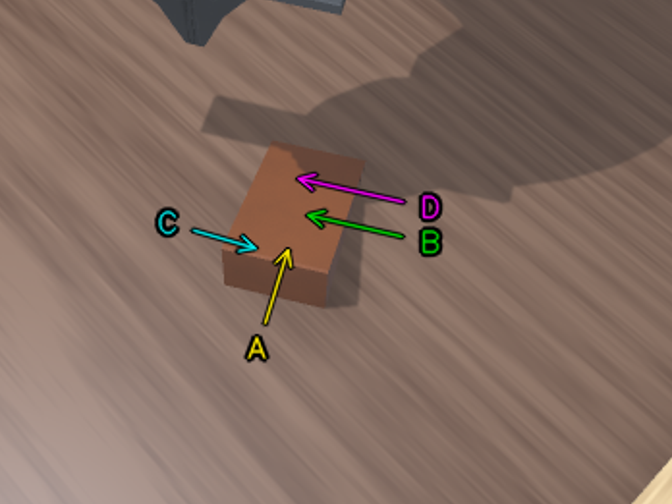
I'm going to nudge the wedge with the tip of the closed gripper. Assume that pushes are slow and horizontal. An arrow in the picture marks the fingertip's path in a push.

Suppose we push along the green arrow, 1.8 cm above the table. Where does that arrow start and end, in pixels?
From (402, 236) to (308, 215)

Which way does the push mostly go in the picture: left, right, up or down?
left

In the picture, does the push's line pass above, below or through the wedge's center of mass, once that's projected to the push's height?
Above it

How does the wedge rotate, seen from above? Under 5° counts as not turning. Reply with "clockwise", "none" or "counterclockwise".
counterclockwise
